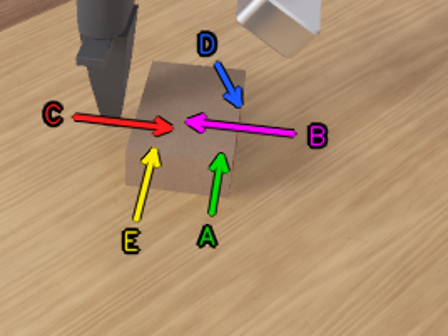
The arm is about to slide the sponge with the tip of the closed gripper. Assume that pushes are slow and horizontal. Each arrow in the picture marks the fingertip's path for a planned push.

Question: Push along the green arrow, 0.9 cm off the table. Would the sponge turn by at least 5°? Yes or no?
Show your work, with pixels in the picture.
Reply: The push goes from [211, 213] to [221, 156].
In the picture, it goes mostly up.
The center of mass is at [188, 125]. Projected to the push's height, it's at [188, 130].
The push's line passes right of the center of mass.
Pushing up, right of the center of mass, turns it counterclockwise.
Answer: Yes
